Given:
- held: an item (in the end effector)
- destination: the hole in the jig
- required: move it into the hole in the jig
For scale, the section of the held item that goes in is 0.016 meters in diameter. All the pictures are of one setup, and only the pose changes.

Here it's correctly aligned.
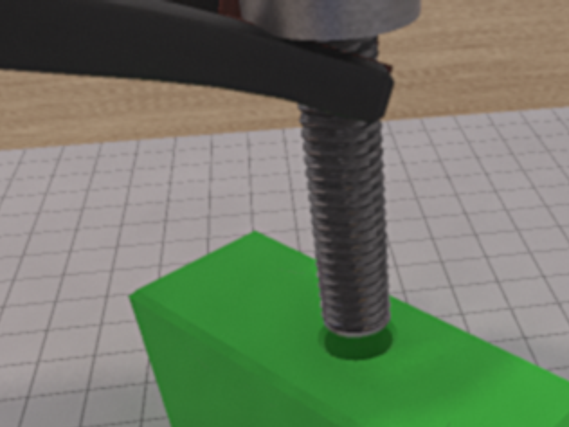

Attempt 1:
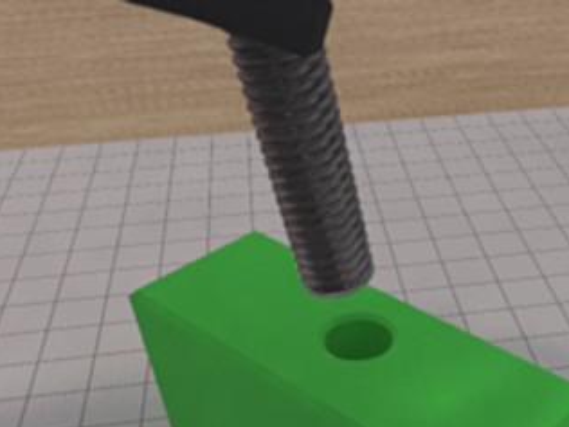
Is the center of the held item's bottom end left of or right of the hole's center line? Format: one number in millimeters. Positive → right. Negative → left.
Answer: -3.1

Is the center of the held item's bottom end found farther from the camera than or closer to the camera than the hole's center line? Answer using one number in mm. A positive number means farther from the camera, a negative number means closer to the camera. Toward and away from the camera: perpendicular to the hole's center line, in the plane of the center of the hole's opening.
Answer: -6.0

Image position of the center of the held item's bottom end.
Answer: (338, 276)
